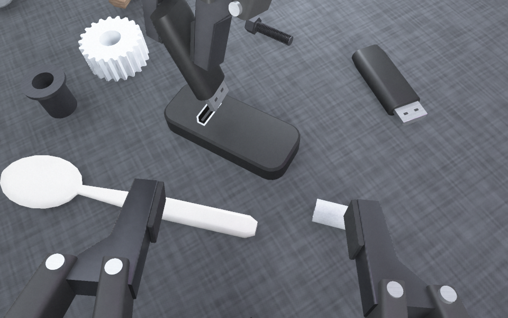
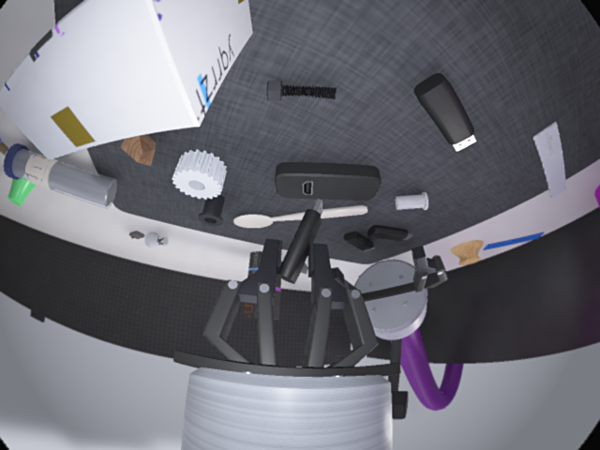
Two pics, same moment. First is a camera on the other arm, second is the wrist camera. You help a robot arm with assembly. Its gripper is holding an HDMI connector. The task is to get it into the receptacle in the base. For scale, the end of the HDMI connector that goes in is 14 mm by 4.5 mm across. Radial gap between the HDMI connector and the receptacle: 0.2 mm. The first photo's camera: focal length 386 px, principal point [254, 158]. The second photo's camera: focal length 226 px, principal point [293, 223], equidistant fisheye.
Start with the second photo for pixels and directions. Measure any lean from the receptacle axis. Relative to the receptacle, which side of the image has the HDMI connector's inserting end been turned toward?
Right

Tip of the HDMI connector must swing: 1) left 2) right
1

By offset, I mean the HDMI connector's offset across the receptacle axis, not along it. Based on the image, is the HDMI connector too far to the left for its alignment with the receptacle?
No

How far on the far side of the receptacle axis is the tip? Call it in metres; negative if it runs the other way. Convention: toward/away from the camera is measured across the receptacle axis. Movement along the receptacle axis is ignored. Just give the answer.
-0.0008

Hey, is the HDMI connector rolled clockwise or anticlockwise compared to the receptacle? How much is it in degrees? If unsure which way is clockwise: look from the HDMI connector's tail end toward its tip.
7 deg anticlockwise
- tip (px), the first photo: [218, 100]
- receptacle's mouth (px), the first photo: [207, 111]
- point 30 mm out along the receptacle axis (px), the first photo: [198, 71]
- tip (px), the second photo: [319, 204]
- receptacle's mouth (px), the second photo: [307, 188]
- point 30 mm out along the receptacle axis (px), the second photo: [306, 230]
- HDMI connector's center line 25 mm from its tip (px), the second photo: [304, 239]
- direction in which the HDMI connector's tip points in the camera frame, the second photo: [0.40, -0.84, 0.37]
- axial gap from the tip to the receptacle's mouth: 0.0126 m
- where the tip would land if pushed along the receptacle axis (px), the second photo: [319, 188]
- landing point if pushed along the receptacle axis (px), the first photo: [221, 116]
